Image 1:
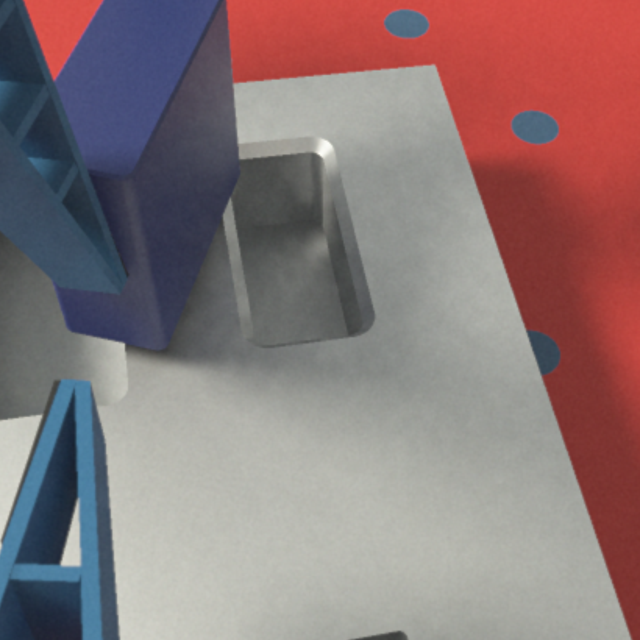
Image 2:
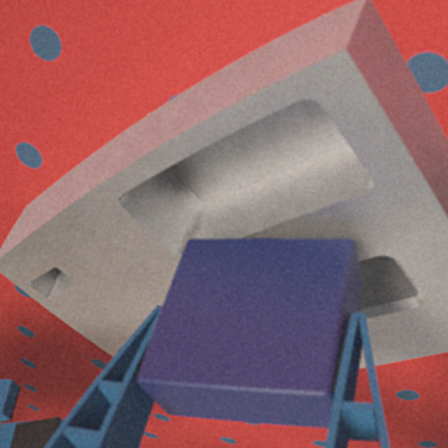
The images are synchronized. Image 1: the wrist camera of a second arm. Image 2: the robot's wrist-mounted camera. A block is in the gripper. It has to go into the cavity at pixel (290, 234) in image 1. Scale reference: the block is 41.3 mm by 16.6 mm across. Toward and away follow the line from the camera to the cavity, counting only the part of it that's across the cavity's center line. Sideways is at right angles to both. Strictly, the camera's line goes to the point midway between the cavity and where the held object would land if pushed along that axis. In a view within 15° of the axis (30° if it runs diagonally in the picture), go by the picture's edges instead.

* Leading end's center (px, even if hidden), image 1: [158, 246]
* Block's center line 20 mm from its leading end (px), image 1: [143, 158]
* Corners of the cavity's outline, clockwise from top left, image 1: [223, 153], [321, 142], [365, 325], [255, 340]
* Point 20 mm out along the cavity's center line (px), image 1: [288, 150]
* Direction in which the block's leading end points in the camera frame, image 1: [-0.07, 0.57, 0.82]
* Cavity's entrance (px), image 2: [333, 299]
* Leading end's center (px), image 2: [274, 260]
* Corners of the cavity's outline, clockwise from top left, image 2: [252, 298], [388, 259], [420, 301], [290, 332]
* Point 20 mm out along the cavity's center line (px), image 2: [322, 365]
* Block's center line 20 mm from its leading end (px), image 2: [255, 332]
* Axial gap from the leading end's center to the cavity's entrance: 3.4 mm
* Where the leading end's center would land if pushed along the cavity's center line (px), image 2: [277, 250]
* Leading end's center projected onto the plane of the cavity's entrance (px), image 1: [161, 259]
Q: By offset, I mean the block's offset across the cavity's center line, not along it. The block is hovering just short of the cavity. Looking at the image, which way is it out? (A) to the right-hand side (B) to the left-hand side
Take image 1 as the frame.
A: B
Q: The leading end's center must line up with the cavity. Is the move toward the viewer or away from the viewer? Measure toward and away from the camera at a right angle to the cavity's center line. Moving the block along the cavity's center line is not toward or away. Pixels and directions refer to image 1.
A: Away
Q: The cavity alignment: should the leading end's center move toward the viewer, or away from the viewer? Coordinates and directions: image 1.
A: Away
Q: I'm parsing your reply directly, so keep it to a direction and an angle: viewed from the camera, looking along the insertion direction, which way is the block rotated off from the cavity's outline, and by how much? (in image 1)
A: clockwise 24°
